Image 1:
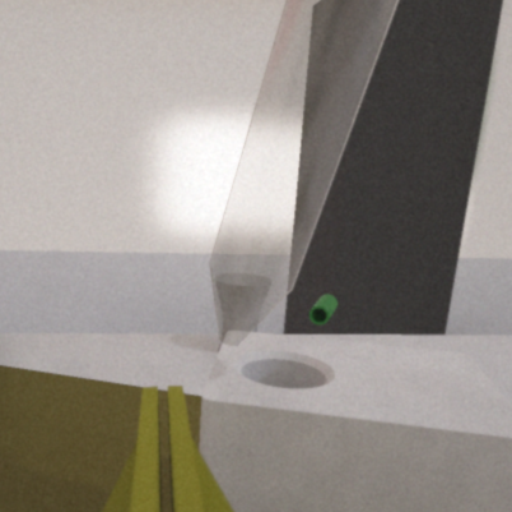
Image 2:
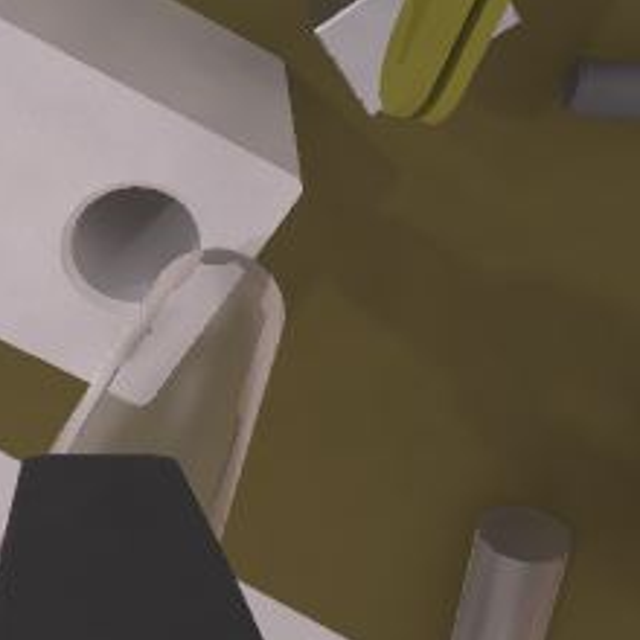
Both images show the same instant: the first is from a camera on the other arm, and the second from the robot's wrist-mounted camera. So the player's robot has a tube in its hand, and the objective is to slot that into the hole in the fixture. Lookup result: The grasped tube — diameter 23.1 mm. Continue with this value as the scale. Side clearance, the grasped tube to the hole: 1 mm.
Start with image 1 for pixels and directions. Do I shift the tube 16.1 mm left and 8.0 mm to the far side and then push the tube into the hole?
No. That move goes the wrong way. Tilt the tube's tail end 13.5° left and 6.4° to the far side, pivoting on its tip. Move the tube 16.1 mm right and 8.0 mm to the far side. Then slide it straight in.

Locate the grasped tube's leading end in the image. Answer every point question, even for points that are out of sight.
(228, 340)

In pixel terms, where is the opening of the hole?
(283, 368)

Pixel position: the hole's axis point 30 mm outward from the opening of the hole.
(293, 268)

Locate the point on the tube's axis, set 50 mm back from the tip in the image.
(286, 164)

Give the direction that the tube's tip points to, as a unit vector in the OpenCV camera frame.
[-0.24, 0.89, 0.40]

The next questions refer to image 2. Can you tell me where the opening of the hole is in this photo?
(134, 251)

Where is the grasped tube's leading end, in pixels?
(231, 278)

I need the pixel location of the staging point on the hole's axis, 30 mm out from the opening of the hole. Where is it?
(127, 333)

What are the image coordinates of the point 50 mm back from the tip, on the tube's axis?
(186, 376)

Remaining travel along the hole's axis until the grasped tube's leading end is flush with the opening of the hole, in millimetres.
9.8 mm

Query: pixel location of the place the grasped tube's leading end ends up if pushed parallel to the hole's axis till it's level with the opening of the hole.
(230, 252)

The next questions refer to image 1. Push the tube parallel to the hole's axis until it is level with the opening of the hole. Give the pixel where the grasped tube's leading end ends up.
(226, 373)

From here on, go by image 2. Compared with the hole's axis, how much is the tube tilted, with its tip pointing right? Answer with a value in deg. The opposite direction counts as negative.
+9.1
